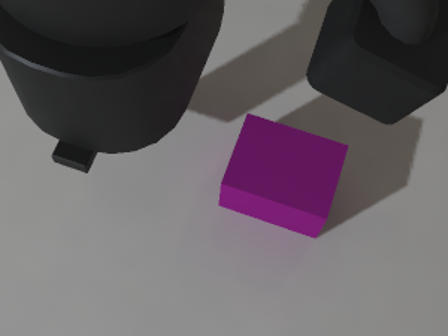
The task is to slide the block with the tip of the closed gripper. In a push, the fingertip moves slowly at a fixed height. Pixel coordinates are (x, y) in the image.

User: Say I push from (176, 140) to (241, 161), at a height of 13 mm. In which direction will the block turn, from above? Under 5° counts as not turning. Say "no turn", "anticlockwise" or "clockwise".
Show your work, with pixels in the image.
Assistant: In the image, it goes mostly right.
The center of mass is at (281, 176).
The push's line passes through the center of mass.
Pushing right, through the center of mass, slides it with almost no turn.
Answer: no turn
